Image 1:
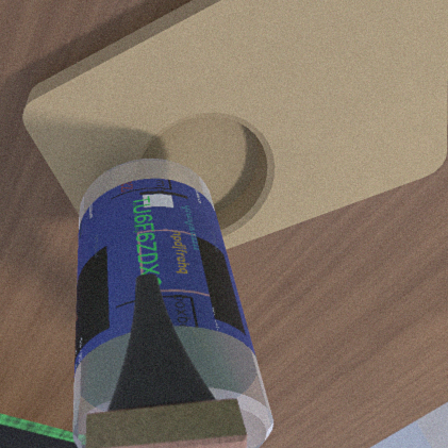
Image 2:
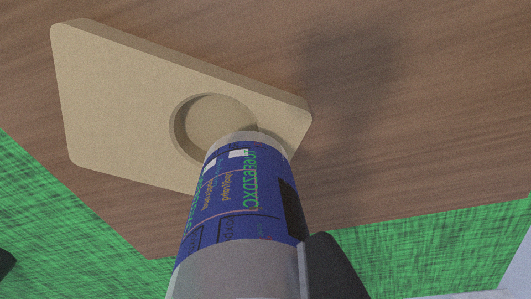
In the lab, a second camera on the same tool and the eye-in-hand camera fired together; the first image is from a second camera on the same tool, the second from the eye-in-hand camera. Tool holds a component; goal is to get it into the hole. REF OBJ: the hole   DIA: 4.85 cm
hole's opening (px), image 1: (200, 184)
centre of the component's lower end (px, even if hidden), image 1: (144, 212)
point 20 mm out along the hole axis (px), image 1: (210, 214)
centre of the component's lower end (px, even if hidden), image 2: (247, 166)
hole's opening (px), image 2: (216, 136)
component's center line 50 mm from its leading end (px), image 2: (247, 243)
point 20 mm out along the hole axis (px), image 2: (208, 158)
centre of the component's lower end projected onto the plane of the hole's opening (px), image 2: (248, 154)
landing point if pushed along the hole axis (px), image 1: (142, 195)
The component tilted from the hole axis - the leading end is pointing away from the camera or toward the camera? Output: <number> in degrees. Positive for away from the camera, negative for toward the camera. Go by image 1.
-7
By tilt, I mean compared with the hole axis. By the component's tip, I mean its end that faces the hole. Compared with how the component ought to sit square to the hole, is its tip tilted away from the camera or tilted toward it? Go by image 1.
Toward it
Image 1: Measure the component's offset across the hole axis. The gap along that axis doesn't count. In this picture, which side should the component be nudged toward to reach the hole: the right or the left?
It should be nudged toward the right.
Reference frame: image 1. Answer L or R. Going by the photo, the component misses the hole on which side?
L
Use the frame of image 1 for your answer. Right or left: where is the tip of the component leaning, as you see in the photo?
right
